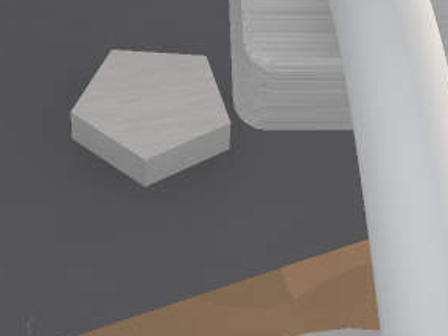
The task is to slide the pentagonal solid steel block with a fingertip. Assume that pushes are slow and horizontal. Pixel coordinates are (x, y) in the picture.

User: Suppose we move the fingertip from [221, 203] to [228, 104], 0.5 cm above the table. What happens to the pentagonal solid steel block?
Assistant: It slides, and turns counterclockwise by about 35° (seen from above).
